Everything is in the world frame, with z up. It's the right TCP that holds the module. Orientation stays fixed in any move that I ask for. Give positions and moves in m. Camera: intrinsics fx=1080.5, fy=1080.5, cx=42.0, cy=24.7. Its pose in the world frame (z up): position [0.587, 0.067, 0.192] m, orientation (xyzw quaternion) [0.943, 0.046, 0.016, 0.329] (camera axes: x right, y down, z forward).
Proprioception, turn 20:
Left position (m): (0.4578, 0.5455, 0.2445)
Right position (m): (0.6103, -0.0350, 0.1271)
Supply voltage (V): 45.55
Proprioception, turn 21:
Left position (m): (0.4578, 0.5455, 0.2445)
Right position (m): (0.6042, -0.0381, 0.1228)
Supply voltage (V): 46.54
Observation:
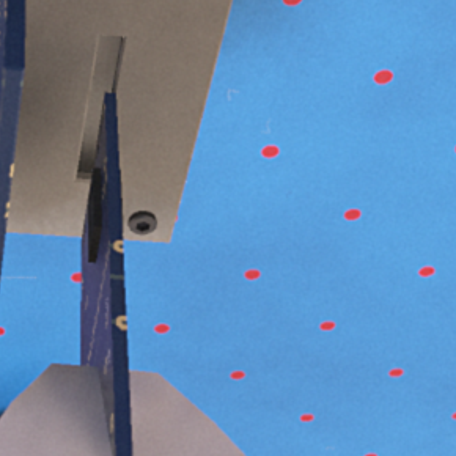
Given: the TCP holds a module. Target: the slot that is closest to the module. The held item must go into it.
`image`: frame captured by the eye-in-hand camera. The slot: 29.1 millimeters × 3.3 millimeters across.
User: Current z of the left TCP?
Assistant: 0.2445
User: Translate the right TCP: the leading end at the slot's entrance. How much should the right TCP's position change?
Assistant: (0.0004, 0.0011, -0.0106)
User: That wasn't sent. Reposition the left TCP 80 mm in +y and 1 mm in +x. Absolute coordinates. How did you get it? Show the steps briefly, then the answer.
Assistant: Now at (0.4578, 0.5455, 0.2445)
Move by (0.0010, 0.0800, 0.0000)
x: 0.4578 + 0.0010 = 0.4588
y: 0.5455 + 0.0800 = 0.6255
z: 0.2445 + 0.0000 = 0.2445
Answer: (0.4588, 0.6255, 0.2445)
